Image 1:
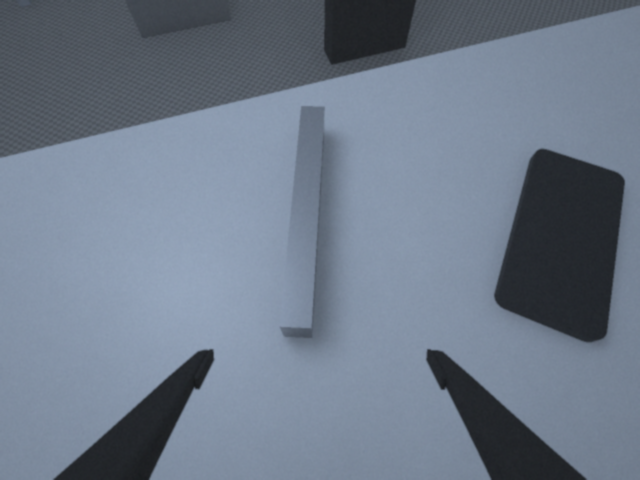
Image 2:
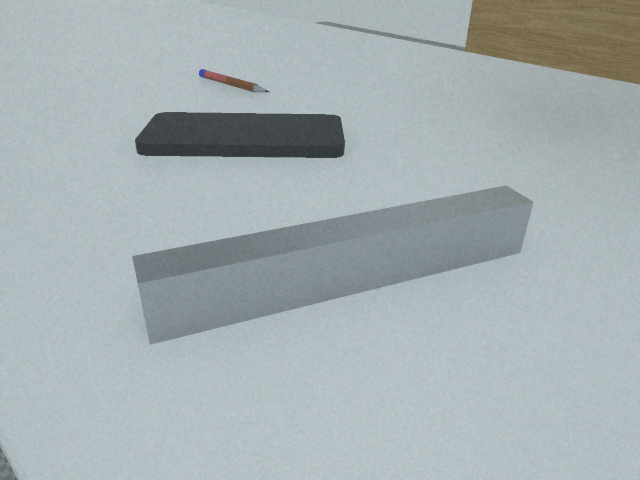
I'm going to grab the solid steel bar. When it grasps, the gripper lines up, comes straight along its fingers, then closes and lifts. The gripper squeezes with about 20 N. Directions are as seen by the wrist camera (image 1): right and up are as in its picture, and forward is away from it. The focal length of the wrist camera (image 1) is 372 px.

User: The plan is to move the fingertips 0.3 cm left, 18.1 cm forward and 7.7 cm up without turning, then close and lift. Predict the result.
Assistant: It's held firmly, and lifts cleanly.

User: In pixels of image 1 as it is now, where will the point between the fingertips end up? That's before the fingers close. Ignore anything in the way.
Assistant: (316, 201)

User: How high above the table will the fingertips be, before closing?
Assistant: 0.4 cm

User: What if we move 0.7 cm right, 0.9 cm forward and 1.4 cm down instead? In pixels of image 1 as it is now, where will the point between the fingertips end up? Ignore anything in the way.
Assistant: (337, 381)

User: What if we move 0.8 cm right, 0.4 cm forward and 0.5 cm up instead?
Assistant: (340, 338)

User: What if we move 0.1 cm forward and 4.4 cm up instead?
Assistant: (320, 238)

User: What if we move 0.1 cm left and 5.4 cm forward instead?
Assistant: (317, 322)
